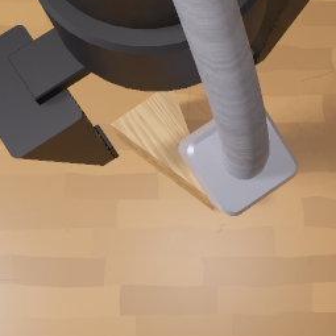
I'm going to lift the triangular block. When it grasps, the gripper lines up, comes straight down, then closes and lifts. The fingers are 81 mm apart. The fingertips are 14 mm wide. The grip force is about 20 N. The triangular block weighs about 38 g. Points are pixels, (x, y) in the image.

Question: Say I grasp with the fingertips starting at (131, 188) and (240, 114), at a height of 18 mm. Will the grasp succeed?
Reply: Yes
